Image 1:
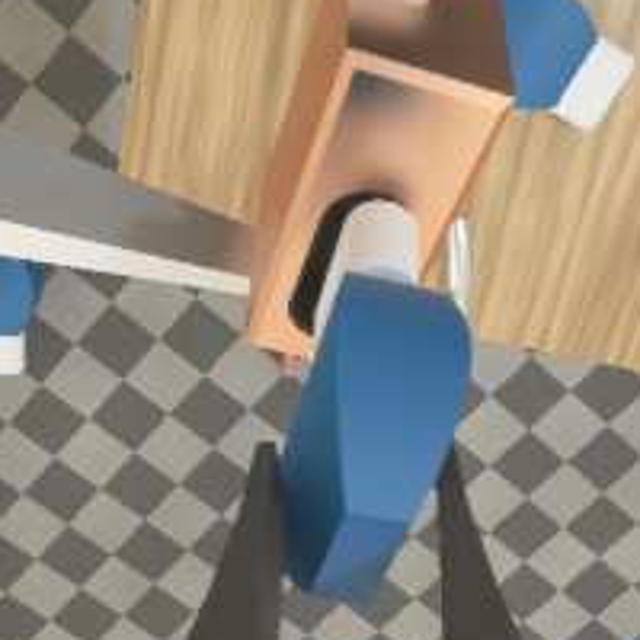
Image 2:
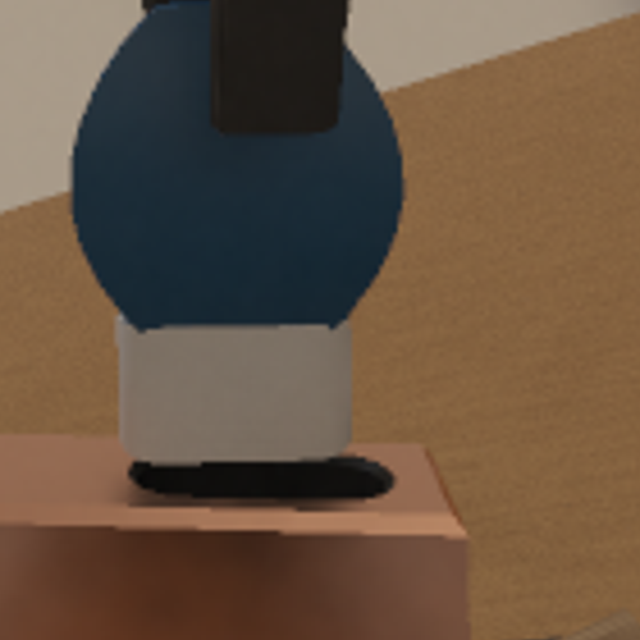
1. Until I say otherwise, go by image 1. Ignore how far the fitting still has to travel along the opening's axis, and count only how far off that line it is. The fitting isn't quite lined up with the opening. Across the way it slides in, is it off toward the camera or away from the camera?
toward

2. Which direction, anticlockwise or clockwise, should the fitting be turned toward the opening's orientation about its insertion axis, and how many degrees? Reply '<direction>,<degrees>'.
clockwise,3

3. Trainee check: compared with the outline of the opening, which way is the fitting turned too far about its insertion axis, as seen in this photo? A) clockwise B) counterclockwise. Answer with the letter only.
B

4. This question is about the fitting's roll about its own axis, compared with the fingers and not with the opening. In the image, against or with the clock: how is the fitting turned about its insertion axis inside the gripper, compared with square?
with the clock

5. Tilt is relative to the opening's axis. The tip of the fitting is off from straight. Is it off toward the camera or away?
away

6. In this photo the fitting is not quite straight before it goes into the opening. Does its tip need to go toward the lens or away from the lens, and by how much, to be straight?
Toward the lens, 2°

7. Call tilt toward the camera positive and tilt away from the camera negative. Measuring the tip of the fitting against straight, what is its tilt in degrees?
-2°

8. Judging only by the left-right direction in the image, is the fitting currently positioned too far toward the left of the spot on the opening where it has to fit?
No

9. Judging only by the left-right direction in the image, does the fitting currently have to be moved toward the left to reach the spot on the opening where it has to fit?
Yes

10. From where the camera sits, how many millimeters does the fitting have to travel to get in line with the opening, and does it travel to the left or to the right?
2.5 mm, to the left
